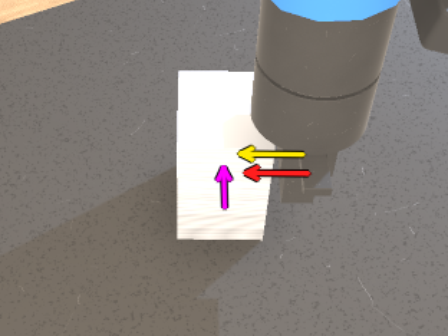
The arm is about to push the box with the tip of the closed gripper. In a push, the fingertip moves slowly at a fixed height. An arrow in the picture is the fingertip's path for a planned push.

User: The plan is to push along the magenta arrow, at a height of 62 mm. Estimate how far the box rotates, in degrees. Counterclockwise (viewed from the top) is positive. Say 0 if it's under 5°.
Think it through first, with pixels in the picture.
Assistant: The push goes from (224, 207) to (223, 167).
In the picture, it goes mostly up.
The center of mass is at (221, 157). Projected to the push's height, it's at (222, 139).
The push's line passes through the center of mass.
Pushing up, through the center of mass, slides it with almost no turn.
Answer: 0
